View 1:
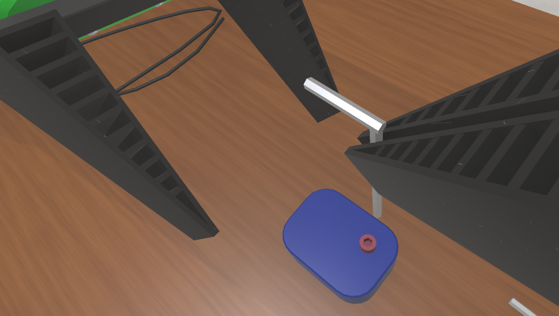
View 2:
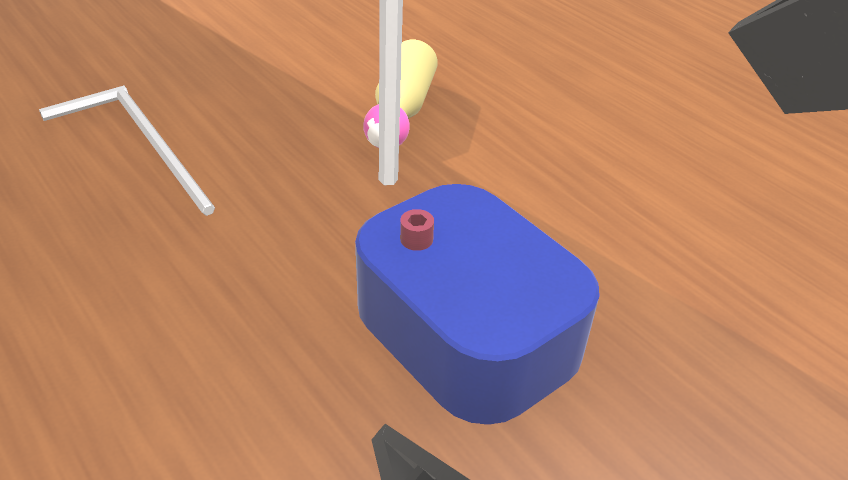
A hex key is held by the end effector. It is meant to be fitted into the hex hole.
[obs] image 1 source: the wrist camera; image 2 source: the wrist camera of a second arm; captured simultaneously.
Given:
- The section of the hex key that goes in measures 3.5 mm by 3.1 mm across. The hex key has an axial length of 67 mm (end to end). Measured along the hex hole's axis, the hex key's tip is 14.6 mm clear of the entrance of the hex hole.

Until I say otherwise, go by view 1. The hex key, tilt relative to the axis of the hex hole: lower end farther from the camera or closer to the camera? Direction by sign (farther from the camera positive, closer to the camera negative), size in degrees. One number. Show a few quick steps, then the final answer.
Lower end at (377,214)
50 mm back along its center line: (376,154)
If it were straight, that would be at (379,156)
The difference has a component of 1.9 px farther from the camera
At about 3.19 px/mm, that's 1.9 / 3.19 = 0.6 mm
Its top leans asin(0.6 / 50) = 1° that way, so its lower end points closer to the camera
Answer: -1
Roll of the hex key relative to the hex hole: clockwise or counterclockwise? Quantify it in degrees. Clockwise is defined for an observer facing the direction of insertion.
clockwise, 2 degrees
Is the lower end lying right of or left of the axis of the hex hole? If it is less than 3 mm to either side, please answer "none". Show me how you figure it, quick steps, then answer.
Lower end at (377,214), hex hole at (367,242)
Gap along the axis ≈ 14.6 mm
Pushed straight in, it lands at (376,225)
Its miss has a component of 9.0 px right
Scale that way ≈ 2.46 px/mm
Offset = 9.0 / 2.46 = 3.7 mm
Answer: right
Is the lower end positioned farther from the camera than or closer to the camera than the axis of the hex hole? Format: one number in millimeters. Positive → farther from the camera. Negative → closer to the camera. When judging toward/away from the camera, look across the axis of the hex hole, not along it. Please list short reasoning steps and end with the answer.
View 1: lower end at (377,214), hex hole at (367,242)
View 2: lower end at (388,180), hex hole at (417,220)
Let g be the gap along the axis, d the offset away from view 1's camera, and s the offset to the right in view 1
s ≈ 3.7 mm
In view 1 it looks 10.7 mm out along the axis: 0.26 g + 0.97 d - 0.04 s = 10.7
In view 2 it looks 7.0 mm out along the axis: 0.76 g - 0.63 d + 0.18 s = 7.0
Solving: g = 14.4 mm, d = 7.3 mm
Answer: 7.3
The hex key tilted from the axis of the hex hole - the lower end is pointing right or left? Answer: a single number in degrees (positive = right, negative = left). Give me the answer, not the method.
1
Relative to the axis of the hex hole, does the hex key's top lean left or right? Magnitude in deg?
left, 1 degree
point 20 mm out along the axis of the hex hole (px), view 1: (367,228)
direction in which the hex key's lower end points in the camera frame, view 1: [0.22, 0.46, 0.86]
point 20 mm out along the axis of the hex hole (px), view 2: (420,137)
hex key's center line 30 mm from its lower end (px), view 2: (390,30)
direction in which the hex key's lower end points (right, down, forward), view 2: [-0.04, 0.73, 0.68]
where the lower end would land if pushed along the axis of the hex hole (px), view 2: (388,239)
